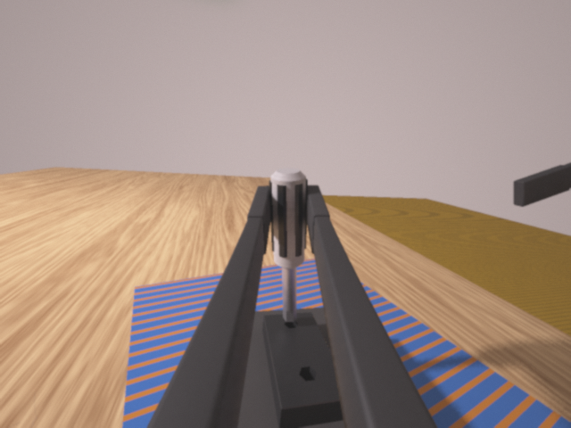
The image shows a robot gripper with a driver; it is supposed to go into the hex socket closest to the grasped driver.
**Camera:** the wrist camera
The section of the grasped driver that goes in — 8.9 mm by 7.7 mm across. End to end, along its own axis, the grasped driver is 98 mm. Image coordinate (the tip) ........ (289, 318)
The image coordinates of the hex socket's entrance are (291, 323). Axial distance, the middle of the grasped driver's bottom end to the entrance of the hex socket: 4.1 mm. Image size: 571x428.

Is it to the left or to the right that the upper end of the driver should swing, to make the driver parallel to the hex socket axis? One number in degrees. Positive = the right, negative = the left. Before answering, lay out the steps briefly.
Tip at (289, 318)
50 mm back along its center line: (289, 252)
If it were straight, that would be at (296, 246)
The difference has a component of 6.6 px to the left
At about 1.68 px/mm, that's 6.6 / 1.68 = 3.9 mm
Its upper end leans asin(3.9 / 50) = 4° that way, so its tip points to the right
=> 4

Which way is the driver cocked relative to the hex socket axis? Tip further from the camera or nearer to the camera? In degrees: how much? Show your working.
If it were straight, the driver would be seen about 54° from end-on
It's seen about 44° from end-on
Its upper end leans 54 - 44 = 10° nearer to the camera, so its tip points further from the camera
=> 10 deg further

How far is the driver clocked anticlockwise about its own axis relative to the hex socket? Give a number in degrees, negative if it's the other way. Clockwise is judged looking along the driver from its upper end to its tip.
-12

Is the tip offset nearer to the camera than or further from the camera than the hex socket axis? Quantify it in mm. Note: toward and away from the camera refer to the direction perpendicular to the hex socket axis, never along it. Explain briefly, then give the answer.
Tip at (289, 318), hex socket at (291, 323)
Gap along the axis ≈ 4.1 mm
Pushed straight in, it lands at (289, 323)
Its miss has a component of 0.2 px further from the camera
Scale that way ≈ 1.01 px/mm
Offset = 0.2 / 1.01 = 0.2 mm
=> 0.2 mm further

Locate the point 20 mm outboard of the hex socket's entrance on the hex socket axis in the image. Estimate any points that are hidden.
(293, 296)

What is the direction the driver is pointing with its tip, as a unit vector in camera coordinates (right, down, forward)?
[0.02, 0.92, 0.38]

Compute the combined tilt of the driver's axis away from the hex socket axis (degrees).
11

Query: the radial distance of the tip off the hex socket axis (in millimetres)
1.3
